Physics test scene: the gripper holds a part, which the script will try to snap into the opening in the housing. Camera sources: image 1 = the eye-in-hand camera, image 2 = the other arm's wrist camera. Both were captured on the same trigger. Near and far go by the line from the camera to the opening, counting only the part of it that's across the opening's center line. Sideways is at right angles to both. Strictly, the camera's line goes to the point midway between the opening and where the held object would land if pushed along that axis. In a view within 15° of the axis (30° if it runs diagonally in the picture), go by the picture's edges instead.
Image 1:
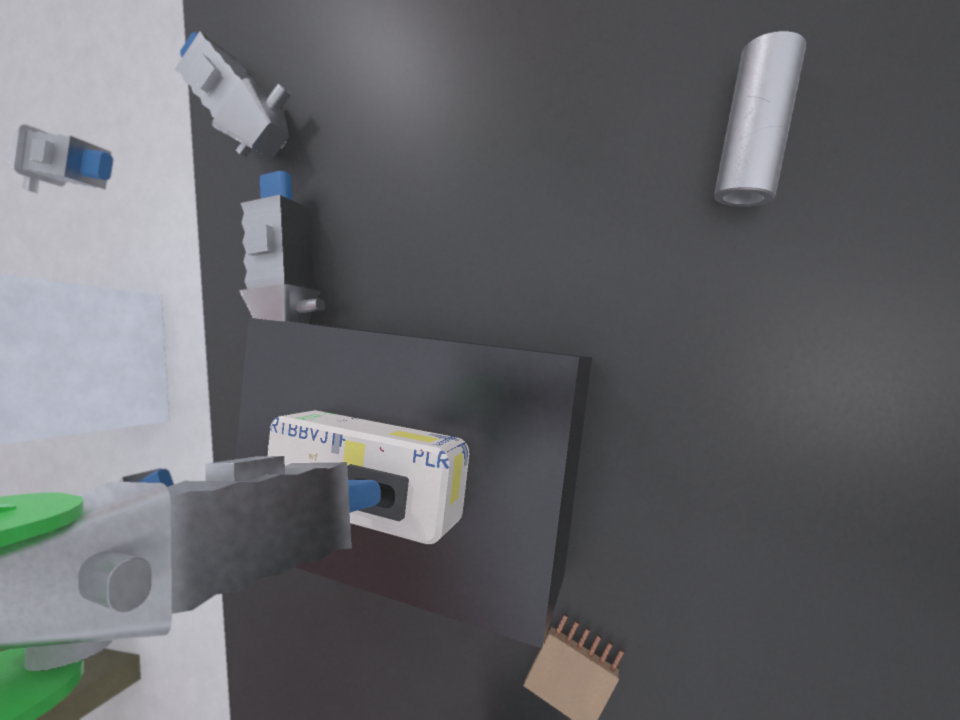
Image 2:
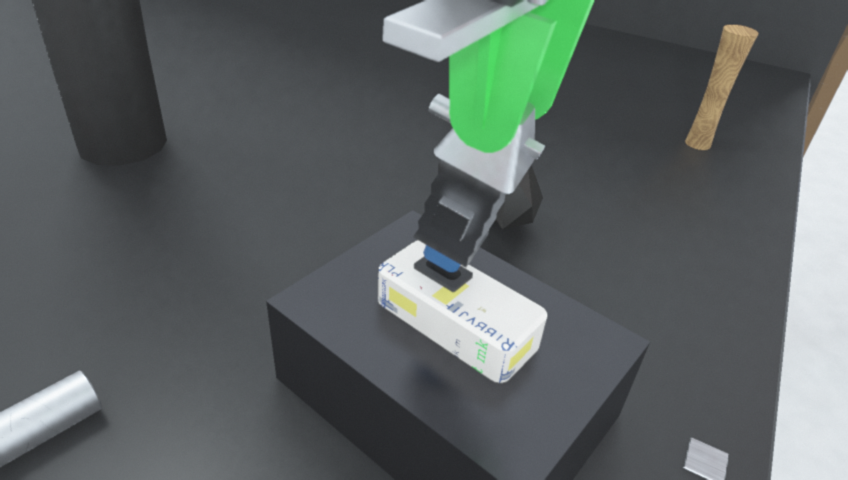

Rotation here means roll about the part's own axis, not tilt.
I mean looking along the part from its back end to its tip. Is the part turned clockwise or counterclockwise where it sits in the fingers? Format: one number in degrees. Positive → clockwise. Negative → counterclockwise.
-7.6

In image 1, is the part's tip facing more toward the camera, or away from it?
away

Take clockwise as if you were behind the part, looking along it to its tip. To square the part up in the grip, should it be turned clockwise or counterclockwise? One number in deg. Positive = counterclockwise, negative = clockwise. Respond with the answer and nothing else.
-7.6

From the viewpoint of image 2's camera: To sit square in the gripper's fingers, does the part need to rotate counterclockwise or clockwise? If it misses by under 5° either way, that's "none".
clockwise
